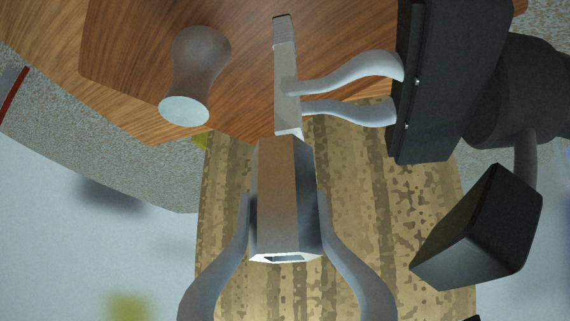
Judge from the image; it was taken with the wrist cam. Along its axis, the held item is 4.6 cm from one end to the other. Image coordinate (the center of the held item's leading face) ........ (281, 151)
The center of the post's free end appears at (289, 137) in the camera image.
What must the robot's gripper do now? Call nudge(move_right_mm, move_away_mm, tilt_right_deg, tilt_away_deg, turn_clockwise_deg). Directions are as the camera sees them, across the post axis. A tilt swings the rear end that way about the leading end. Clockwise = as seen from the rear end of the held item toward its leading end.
nudge(4.2, 7.6, 0, 0, -2)
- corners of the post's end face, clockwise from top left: (274, 131), (300, 127), (304, 142), (280, 146)
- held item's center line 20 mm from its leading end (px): (282, 193)
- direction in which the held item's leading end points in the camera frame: [-0.03, -0.85, 0.52]
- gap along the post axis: 13.2 mm
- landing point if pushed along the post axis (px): (280, 127)
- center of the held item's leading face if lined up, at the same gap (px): (291, 160)
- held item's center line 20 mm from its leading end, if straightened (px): (282, 193)
